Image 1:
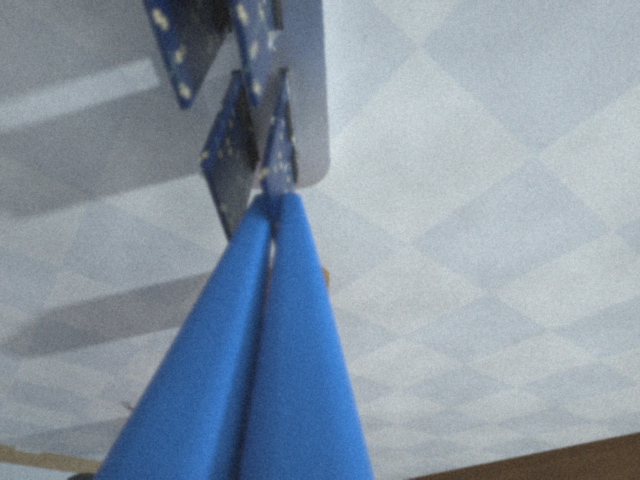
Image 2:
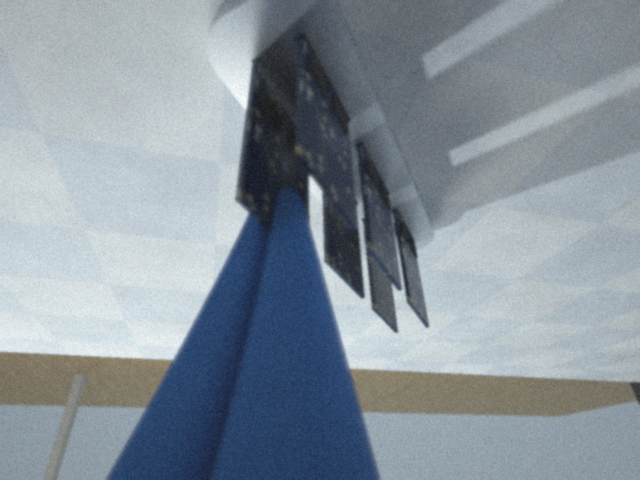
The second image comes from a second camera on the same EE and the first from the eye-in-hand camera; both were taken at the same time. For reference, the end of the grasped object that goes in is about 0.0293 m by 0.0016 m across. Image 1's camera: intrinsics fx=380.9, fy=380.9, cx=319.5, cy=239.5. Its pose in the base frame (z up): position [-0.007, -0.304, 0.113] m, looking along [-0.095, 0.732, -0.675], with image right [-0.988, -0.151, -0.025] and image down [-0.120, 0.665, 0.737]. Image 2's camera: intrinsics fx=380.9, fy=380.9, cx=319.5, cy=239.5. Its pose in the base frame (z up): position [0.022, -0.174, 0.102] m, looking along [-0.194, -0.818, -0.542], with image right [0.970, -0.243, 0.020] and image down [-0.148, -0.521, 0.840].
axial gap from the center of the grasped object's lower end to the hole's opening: 0.2 mm
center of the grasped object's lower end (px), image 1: (290, 119)
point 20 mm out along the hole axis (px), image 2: (282, 150)
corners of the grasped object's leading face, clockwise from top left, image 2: (252, 61), (257, 59), (308, 135), (304, 137)
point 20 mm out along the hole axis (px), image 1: (283, 157)
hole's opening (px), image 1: (289, 118)
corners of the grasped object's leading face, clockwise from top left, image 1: (281, 71), (287, 71), (298, 159), (293, 159)
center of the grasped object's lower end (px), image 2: (283, 102)

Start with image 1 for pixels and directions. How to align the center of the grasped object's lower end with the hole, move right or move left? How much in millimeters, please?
left, 0.5 mm

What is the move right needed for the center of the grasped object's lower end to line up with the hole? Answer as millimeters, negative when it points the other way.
-0.5
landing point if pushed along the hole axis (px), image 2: (283, 101)
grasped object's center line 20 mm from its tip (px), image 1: (284, 158)
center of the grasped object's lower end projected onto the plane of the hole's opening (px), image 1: (291, 119)
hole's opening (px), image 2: (285, 101)
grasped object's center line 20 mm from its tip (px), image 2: (281, 150)
